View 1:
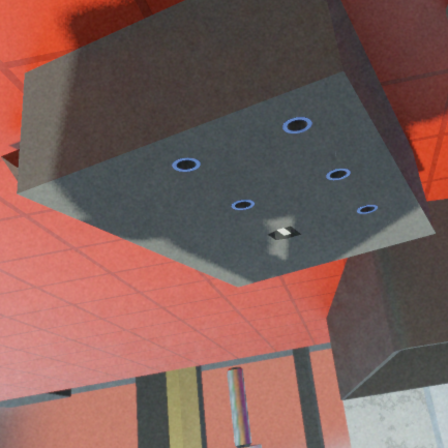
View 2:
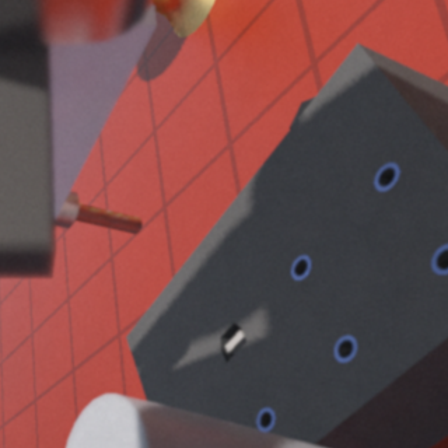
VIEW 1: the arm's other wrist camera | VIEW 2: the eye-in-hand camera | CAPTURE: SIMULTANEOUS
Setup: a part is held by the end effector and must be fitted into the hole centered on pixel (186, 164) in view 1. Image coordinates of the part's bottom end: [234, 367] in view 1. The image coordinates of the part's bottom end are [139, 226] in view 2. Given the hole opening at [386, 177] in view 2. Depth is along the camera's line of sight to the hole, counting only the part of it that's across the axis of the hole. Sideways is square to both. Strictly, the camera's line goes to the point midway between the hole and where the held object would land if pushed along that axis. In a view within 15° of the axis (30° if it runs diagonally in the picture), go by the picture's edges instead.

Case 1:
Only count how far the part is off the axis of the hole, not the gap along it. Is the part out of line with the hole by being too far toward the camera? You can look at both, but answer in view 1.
No
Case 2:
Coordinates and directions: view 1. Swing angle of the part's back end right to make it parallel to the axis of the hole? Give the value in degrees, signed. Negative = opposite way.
-1
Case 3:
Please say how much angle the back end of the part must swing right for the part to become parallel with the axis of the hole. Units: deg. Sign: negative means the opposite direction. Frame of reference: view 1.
-1
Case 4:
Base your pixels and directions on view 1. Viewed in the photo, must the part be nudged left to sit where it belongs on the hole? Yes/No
Yes
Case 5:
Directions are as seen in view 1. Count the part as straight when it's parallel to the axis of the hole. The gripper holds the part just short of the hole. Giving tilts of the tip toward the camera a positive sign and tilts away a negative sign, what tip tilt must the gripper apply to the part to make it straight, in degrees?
-4°
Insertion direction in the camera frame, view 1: [-0.15, -0.89, 0.42]
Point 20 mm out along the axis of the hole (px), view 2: [318, 151]
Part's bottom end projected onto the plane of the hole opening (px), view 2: [261, 261]
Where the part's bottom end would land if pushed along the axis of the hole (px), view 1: [219, 227]
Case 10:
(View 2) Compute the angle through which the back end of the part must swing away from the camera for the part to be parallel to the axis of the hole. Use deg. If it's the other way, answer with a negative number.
-3
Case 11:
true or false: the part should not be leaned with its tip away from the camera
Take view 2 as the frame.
false
